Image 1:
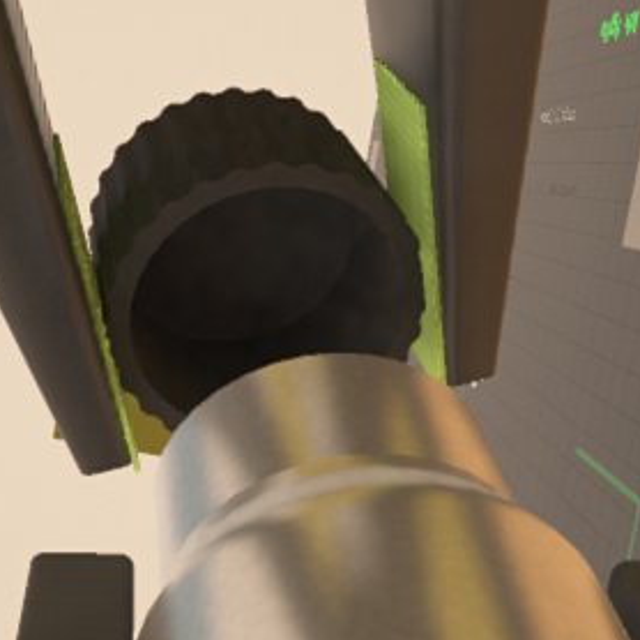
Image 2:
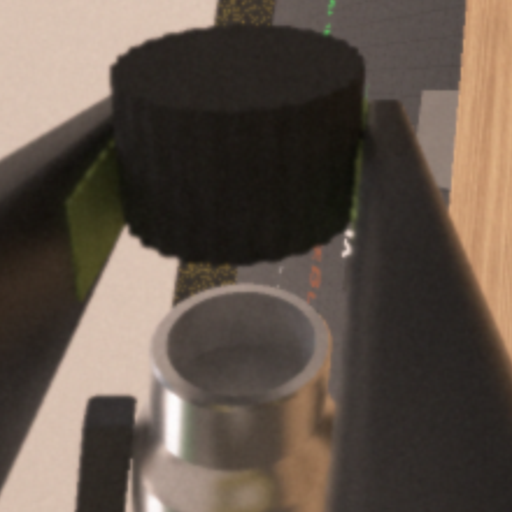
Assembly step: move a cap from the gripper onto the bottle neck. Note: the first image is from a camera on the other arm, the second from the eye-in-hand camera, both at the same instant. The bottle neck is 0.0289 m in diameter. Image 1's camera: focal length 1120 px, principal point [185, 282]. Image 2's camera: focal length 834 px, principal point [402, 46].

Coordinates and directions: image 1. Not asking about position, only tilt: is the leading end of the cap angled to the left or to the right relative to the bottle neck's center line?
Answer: right

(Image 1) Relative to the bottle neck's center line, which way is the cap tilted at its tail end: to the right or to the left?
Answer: left

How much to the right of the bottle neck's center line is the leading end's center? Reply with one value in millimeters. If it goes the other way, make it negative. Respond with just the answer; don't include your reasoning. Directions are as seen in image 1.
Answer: -0.5

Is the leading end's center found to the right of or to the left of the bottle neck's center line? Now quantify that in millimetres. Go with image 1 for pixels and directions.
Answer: left, 0.5 mm

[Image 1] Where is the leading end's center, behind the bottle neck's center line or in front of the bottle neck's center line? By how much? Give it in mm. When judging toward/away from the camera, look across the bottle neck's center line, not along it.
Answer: behind, 0.3 mm

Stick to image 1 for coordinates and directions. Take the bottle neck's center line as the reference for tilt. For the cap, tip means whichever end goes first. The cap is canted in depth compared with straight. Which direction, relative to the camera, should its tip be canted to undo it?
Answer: Away from the camera

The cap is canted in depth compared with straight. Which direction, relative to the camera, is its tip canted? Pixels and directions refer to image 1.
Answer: Toward the camera

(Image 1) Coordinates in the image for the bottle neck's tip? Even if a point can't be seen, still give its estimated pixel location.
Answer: [318, 484]

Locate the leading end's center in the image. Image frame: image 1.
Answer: [269, 315]

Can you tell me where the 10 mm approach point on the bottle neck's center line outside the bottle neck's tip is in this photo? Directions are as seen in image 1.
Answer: [299, 410]

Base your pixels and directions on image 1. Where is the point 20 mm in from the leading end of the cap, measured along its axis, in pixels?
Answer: [233, 231]

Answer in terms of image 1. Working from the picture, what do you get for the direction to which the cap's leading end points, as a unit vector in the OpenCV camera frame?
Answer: [0.15, 0.48, -0.86]

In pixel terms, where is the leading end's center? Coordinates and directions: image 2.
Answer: [245, 199]

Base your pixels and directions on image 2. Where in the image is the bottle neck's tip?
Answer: [242, 339]

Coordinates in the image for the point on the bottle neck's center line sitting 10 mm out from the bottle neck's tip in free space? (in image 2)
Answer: [244, 289]

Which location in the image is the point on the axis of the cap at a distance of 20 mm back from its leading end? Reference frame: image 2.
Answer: [240, 75]

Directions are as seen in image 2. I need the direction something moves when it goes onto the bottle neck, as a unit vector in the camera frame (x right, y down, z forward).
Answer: [-0.11, 0.92, 0.37]

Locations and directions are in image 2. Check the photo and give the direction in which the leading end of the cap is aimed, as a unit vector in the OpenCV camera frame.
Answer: [-0.03, 0.94, 0.33]

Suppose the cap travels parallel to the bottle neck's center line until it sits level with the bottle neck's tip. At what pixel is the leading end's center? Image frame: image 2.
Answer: [239, 337]

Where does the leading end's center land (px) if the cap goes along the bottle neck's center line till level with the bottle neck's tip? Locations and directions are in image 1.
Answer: [313, 488]
